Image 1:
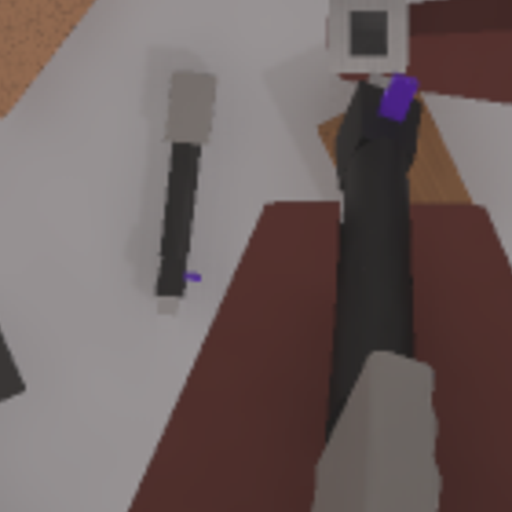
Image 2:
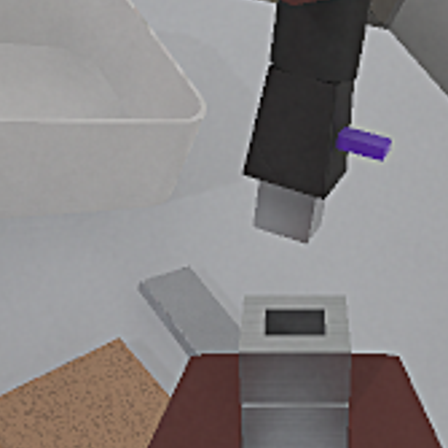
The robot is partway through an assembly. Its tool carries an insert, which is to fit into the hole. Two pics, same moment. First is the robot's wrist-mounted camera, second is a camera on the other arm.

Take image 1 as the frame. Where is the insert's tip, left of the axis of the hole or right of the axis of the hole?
Right
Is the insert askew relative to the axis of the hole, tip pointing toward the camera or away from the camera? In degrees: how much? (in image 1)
8° away
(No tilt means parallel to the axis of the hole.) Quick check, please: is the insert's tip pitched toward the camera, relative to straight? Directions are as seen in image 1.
No
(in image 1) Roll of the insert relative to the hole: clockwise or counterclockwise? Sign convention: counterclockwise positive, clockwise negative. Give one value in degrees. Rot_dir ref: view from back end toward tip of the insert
-21
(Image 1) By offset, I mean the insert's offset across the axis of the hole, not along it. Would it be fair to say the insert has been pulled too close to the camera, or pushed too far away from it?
pushed
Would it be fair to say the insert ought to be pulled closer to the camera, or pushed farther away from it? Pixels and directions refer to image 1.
pulled
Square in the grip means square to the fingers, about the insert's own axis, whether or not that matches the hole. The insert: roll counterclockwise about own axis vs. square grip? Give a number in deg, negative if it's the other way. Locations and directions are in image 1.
-21
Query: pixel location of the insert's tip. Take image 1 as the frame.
(378, 97)
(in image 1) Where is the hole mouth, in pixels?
(368, 33)
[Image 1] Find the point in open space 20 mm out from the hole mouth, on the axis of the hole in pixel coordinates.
(366, 137)
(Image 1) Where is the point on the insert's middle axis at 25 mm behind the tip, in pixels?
(375, 231)
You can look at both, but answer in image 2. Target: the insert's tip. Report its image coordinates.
(287, 227)
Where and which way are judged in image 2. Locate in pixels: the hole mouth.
(294, 321)
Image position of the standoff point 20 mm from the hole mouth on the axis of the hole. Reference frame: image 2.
(294, 143)
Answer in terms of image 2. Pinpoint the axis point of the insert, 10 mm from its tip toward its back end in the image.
(302, 129)
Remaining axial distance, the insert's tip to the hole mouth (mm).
12.0 mm
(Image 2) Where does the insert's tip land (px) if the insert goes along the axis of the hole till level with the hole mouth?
(287, 329)
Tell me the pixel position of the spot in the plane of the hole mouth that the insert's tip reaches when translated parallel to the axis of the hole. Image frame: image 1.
(378, 39)
